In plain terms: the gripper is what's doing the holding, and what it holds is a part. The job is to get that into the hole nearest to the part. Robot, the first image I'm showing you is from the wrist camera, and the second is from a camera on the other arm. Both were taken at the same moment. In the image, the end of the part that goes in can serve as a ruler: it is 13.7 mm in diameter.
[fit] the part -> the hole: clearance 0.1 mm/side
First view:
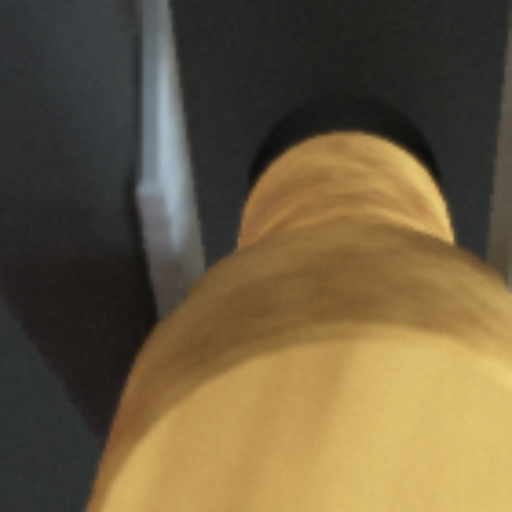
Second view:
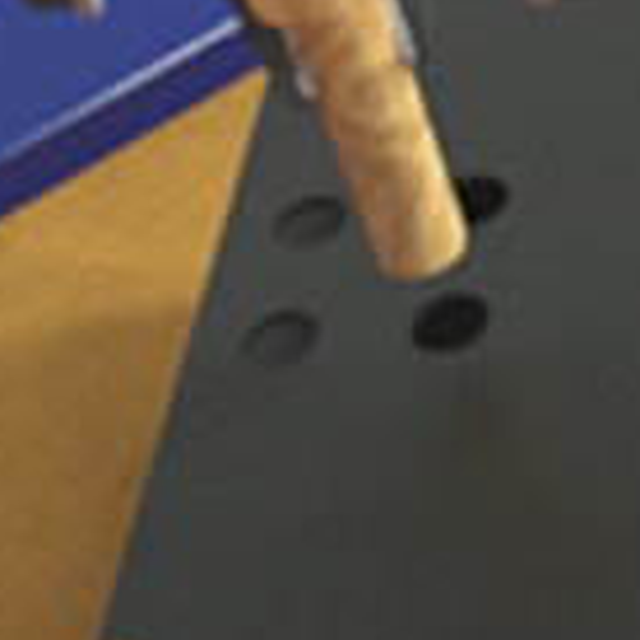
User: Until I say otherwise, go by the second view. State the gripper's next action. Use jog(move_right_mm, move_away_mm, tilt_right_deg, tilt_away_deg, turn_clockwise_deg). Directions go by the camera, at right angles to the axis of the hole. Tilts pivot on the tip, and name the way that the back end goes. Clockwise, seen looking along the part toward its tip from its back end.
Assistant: jog(0.0, 0.0, 0, 0, 0)
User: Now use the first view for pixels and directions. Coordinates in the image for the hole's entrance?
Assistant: (344, 198)
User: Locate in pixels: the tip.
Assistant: (344, 239)
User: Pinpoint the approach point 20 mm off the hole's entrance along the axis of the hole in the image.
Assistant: (345, 255)
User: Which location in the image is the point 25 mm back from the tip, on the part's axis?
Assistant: (346, 328)
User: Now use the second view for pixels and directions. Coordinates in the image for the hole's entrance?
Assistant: (448, 322)
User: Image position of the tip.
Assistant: (424, 255)
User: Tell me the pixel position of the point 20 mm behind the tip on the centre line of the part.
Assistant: (389, 157)
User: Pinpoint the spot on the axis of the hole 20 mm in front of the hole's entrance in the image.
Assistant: (415, 231)
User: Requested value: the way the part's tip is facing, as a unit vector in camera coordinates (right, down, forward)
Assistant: [0.32, 0.66, 0.68]
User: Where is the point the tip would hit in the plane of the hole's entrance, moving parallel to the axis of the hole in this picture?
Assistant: (448, 322)
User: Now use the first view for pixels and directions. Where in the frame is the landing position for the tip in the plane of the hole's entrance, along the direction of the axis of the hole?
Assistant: (344, 198)
